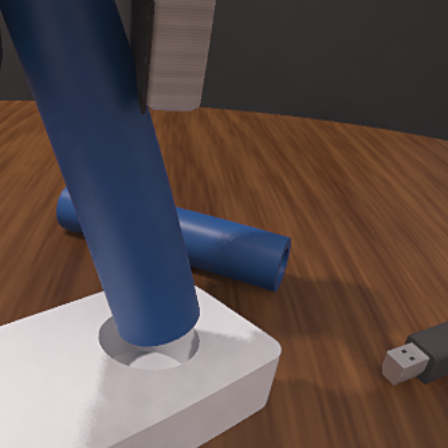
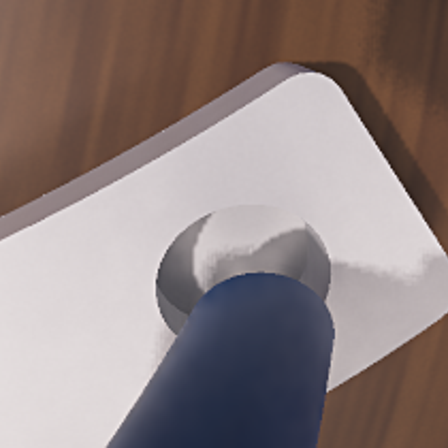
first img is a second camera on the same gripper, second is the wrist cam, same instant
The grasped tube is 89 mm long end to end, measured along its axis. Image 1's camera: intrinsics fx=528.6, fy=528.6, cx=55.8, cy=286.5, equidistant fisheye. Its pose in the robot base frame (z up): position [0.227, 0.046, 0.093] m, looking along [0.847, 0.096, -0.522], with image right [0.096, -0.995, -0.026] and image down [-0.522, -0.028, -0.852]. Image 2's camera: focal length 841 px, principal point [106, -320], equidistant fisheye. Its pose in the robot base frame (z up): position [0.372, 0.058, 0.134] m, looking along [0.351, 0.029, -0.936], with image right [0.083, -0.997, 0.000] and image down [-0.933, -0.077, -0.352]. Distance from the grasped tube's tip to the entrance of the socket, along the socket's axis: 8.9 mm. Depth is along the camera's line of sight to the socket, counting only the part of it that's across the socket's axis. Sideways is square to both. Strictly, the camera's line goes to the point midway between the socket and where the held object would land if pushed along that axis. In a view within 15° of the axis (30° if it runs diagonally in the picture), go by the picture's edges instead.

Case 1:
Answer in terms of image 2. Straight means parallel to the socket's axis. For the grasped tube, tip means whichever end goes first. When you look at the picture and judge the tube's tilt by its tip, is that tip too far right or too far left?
The tip is too far right.
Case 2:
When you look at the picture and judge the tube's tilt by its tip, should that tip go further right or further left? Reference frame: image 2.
The tip should go further left.
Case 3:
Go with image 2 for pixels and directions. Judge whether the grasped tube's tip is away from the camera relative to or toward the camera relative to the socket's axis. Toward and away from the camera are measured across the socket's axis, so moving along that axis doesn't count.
away
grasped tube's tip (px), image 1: [158, 317]
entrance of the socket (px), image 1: [149, 336]
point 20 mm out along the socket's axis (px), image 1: [155, 264]
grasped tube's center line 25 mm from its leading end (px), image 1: [129, 221]
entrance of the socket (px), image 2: [244, 283]
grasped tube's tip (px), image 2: [260, 335]
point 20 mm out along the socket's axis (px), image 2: [270, 337]
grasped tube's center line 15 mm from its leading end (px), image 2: [242, 385]
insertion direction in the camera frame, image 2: [0.00, 0.35, 0.94]
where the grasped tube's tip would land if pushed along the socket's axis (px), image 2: [249, 312]
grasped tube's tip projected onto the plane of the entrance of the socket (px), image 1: [154, 348]
